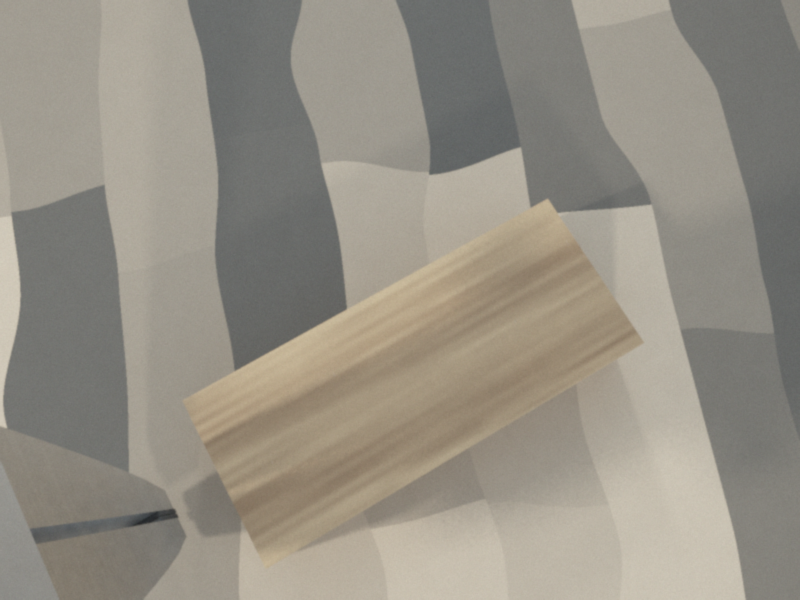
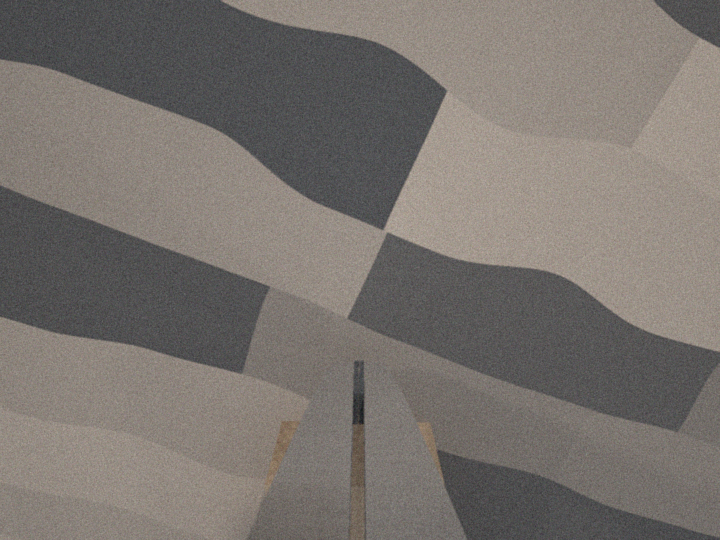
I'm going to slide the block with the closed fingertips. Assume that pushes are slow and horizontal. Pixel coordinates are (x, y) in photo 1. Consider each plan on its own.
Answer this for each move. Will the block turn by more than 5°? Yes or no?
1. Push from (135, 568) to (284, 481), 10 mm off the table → No
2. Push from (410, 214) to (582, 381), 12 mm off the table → Yes
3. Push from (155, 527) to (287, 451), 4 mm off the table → No
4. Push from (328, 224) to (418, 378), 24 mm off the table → No
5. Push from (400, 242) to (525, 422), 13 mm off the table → Yes
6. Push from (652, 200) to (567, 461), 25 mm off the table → Yes
